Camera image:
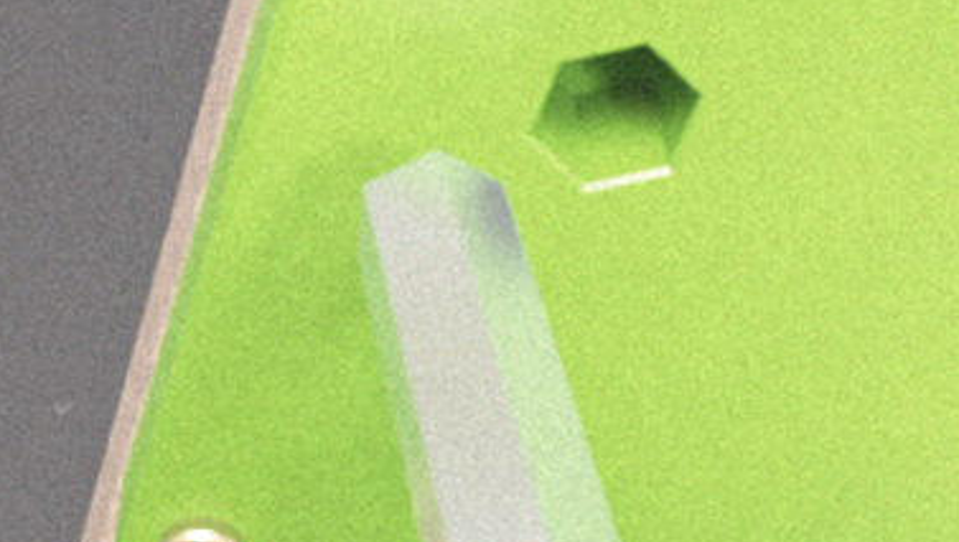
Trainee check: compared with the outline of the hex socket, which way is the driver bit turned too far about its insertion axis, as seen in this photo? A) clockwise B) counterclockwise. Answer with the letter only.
B
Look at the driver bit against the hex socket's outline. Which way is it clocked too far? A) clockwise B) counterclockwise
B
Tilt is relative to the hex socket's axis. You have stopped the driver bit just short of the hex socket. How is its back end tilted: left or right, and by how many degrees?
Right, 7°
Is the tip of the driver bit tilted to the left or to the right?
The tip is tilted to the left.
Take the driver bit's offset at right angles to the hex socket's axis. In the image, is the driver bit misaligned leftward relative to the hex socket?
Yes
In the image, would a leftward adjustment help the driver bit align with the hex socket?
No
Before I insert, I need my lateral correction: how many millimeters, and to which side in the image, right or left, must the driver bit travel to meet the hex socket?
11 mm, right
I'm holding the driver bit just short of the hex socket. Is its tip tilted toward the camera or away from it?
Toward the camera.
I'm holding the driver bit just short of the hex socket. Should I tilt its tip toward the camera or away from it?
Away from the camera.
